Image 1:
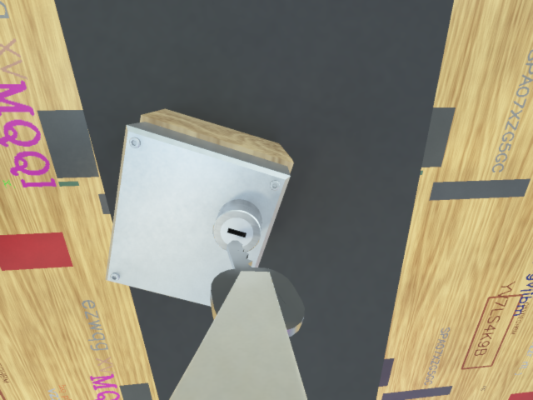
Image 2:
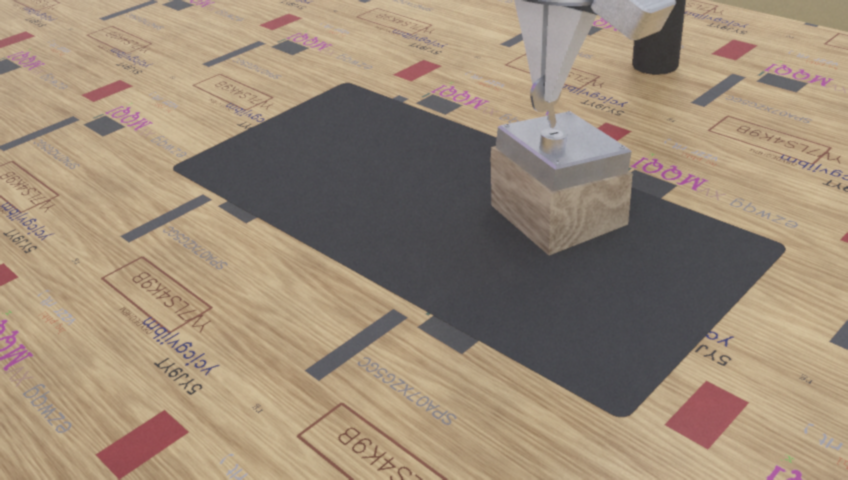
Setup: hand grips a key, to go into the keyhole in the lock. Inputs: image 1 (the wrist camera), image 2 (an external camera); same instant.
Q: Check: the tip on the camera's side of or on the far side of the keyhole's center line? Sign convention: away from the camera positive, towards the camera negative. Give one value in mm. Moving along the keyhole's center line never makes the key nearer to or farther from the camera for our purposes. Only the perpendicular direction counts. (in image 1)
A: 2.6
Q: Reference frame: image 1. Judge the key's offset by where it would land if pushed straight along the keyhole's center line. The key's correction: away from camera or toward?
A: Toward the camera.
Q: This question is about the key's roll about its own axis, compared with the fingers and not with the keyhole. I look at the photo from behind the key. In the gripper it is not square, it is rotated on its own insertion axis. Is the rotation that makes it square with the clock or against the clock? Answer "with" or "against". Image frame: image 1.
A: against
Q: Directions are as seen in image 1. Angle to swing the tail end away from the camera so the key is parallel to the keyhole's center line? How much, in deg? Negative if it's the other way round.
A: -1
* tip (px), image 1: [234, 242]
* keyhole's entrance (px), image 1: [236, 232]
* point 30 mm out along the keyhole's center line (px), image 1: [226, 277]
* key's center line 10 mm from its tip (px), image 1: [240, 257]
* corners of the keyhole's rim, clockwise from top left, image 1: [228, 227], [246, 232], [245, 237], [227, 232]
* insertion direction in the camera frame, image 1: [0.00, -0.34, 0.94]
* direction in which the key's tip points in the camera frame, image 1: [-0.31, -0.41, 0.86]
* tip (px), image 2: [552, 127]
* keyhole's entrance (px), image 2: [554, 133]
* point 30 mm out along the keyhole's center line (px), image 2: [558, 96]
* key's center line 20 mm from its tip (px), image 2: [548, 105]
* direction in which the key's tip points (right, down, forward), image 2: [0.25, 0.72, 0.64]
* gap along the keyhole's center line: 3.7 mm
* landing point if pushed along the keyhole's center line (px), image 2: [552, 132]
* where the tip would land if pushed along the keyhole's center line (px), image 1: [235, 238]
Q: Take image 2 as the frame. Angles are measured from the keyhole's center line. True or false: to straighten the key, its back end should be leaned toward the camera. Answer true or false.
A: false
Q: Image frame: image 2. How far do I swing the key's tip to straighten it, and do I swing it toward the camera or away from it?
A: 12°, toward the camera
